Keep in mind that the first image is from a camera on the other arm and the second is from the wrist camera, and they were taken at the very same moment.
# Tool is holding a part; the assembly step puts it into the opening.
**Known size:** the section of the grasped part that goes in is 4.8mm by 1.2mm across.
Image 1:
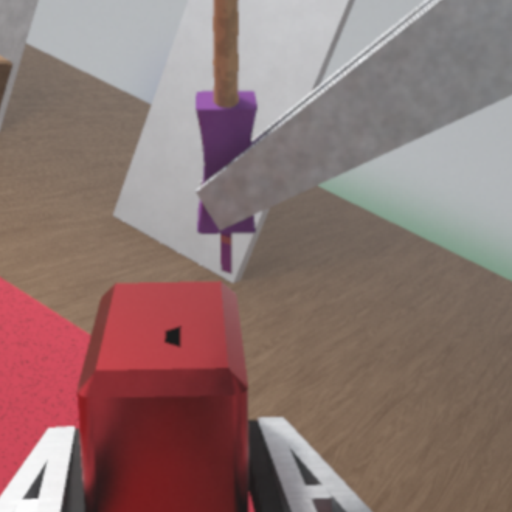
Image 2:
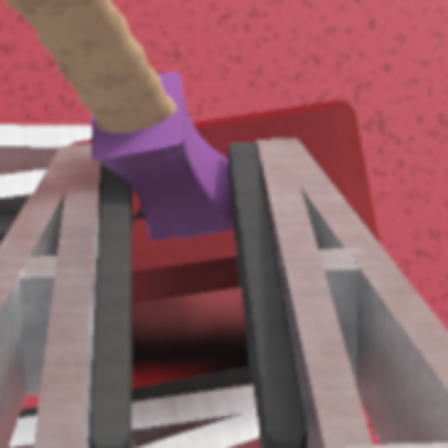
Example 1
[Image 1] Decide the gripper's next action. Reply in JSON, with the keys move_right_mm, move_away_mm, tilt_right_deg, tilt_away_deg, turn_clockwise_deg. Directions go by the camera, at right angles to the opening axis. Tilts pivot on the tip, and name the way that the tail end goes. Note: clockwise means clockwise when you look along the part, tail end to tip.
{"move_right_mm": -6.1, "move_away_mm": -5.1, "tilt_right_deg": 0, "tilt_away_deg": 6, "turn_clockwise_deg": -1}
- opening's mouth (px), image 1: (172, 336)
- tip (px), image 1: (226, 265)
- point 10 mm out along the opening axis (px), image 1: (170, 251)
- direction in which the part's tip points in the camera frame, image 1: [0.02, 0.92, 0.39]
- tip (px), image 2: (208, 228)
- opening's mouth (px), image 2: (160, 207)
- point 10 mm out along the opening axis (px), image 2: (138, 153)
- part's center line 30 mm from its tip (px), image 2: (88, 40)
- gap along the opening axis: 6 mm
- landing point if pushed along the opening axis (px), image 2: (220, 261)
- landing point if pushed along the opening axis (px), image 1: (226, 317)
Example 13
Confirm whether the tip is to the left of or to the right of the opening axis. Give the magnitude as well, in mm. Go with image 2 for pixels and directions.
right, 3 mm
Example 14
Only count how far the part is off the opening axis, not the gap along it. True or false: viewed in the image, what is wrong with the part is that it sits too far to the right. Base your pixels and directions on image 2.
True
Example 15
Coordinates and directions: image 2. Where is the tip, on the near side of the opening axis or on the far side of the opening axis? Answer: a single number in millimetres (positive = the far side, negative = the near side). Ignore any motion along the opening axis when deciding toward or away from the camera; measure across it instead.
-7
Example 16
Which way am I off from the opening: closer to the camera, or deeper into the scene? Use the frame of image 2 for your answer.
Closer to the camera.
